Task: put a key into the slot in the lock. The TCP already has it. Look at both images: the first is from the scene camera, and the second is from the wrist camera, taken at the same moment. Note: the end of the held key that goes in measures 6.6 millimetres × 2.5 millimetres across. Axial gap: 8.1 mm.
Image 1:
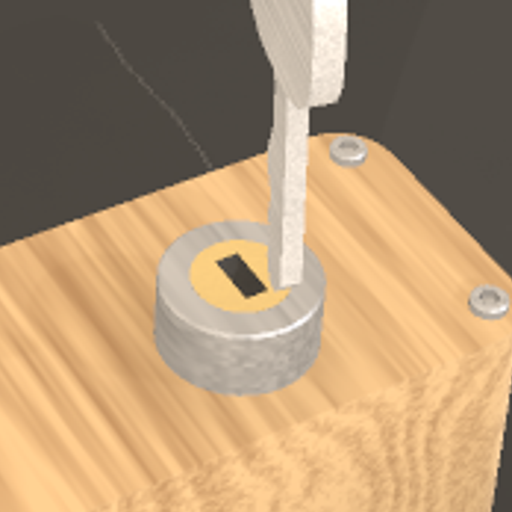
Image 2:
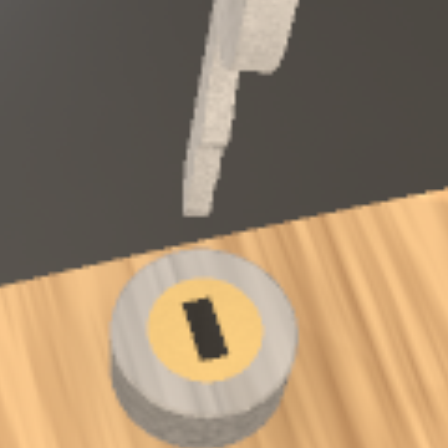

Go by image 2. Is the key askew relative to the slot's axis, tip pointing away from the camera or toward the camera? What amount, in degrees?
Toward, 1 degree
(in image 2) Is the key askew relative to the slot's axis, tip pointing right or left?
Left
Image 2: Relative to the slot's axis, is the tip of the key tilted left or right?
Left
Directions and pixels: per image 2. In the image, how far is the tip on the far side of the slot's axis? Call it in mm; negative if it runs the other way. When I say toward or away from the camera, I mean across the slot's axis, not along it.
10.1
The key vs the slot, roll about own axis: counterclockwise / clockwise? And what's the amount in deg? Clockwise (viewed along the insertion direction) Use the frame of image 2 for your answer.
Clockwise, 15 degrees
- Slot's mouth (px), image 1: [241, 275]
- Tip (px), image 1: [282, 283]
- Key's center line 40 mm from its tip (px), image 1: [292, 15]
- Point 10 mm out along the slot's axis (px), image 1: [246, 214]
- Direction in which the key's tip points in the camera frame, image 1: [0.00, 0.81, 0.59]
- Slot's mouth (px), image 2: [205, 329]
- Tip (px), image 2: [194, 208]
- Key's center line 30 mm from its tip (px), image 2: [231, 23]
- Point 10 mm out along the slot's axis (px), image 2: [212, 285]
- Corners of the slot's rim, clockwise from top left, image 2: [181, 303], [209, 296], [229, 355], [200, 362]
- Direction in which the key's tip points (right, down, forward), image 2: [-0.05, 0.39, 0.92]
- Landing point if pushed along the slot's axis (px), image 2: [189, 246]
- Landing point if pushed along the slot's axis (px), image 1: [277, 334]
